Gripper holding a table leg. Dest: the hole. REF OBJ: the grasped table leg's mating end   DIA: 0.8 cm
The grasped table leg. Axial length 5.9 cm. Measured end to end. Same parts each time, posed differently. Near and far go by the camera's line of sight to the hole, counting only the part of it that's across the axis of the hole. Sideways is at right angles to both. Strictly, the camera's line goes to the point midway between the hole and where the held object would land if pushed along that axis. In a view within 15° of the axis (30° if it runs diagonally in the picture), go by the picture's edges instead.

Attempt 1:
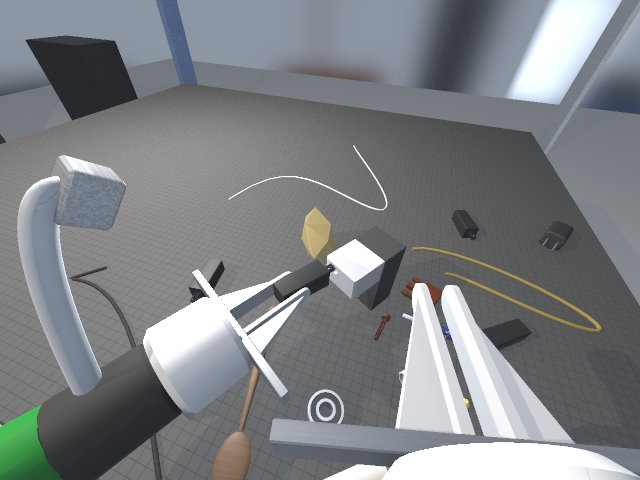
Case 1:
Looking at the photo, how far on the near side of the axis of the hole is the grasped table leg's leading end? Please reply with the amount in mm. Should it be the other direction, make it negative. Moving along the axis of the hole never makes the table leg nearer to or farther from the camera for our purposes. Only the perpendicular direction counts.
3.7
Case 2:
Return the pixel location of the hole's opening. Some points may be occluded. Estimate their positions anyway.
(334, 270)
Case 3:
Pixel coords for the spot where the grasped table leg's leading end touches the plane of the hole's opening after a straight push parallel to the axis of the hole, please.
(333, 266)
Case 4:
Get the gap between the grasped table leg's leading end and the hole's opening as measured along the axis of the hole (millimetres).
1.9

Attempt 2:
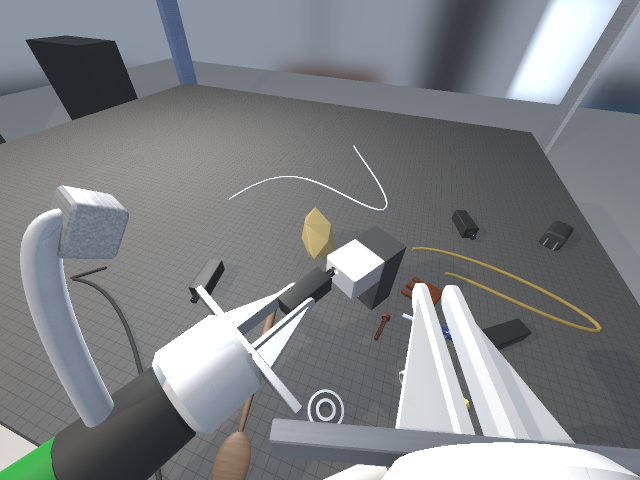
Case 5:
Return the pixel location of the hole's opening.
(334, 270)
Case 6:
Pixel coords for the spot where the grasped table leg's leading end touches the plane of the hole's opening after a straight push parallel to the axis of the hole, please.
(334, 270)
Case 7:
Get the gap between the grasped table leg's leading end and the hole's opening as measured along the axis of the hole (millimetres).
2.7

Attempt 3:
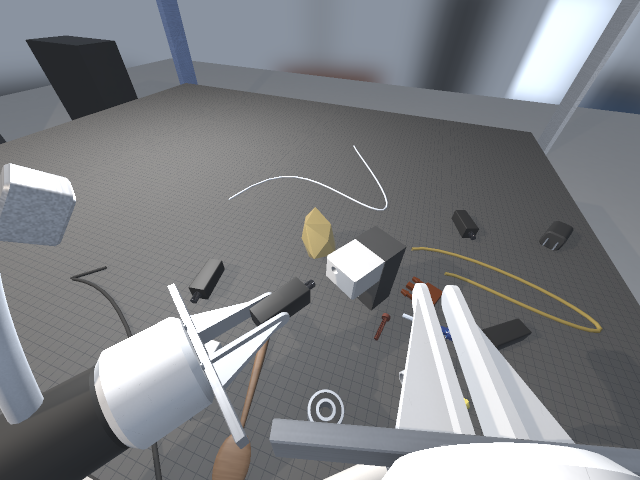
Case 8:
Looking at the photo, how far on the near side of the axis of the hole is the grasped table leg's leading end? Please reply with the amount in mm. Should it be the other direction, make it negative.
6.1
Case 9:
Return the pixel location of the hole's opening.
(334, 270)
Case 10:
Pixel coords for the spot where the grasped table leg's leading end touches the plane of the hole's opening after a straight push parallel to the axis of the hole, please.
(336, 267)
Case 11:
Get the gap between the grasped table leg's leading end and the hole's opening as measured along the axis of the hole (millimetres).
28.8

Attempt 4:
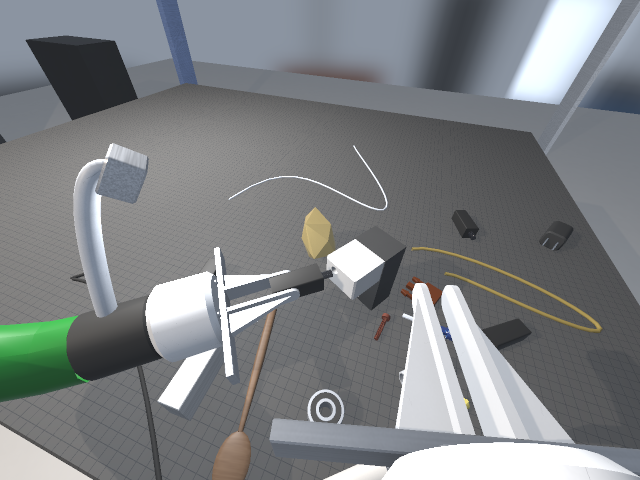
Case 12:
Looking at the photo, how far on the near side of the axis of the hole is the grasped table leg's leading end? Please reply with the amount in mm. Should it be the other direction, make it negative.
-1.2
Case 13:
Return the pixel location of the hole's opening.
(334, 270)
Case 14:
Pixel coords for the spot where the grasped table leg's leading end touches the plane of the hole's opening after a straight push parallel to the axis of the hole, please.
(334, 271)
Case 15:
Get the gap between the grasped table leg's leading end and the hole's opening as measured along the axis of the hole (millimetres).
3.5

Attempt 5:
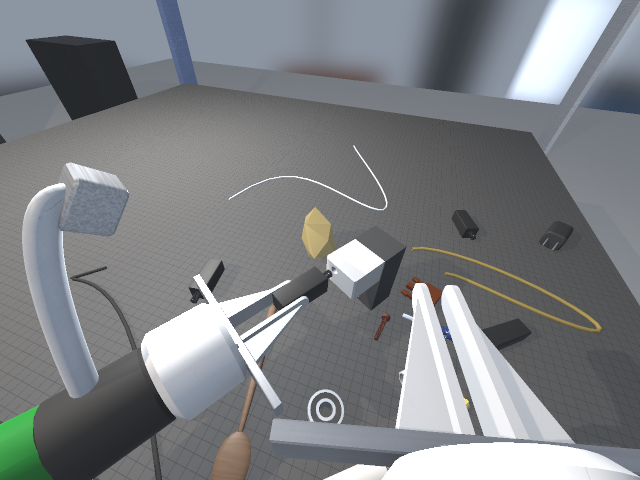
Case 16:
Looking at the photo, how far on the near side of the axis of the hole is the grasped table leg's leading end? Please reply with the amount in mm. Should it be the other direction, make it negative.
0.0
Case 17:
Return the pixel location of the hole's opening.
(334, 270)
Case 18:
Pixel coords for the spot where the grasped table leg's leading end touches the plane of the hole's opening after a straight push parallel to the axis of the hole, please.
(334, 270)
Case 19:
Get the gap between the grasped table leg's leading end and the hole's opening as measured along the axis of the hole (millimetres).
5.5

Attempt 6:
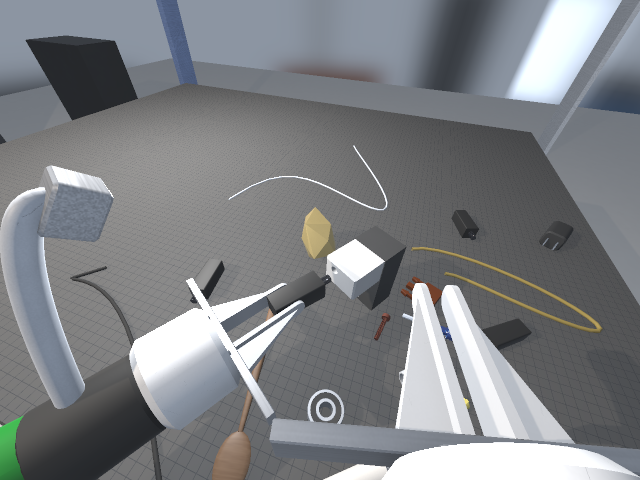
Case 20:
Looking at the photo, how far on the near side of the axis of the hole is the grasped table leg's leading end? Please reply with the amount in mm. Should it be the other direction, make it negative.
5.7
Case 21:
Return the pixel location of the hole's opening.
(334, 270)
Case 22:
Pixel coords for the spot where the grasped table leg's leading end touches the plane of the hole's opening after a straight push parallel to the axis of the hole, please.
(338, 272)
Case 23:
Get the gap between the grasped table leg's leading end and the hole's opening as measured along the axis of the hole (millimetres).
12.0

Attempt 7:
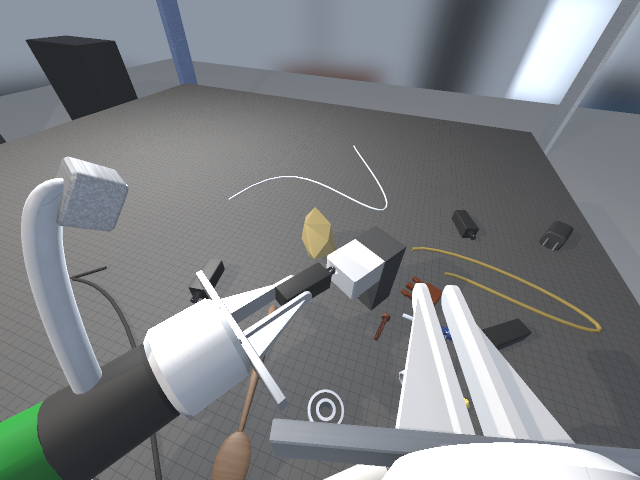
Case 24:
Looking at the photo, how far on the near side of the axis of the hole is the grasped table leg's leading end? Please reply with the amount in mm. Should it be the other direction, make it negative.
2.7
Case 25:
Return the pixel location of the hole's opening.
(334, 270)
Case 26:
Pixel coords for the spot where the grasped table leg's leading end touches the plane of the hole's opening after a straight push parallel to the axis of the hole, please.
(334, 268)
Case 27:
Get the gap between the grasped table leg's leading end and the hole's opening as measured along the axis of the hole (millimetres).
2.5

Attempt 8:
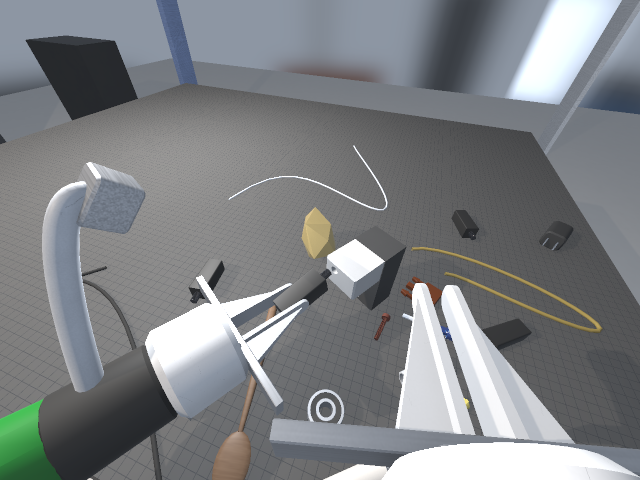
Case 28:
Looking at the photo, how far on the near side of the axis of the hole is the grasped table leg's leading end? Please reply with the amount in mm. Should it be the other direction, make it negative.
-1.5
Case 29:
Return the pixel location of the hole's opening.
(334, 270)
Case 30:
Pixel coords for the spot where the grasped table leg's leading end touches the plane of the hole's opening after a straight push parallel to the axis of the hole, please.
(332, 269)
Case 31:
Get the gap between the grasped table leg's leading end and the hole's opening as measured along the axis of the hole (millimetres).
4.8
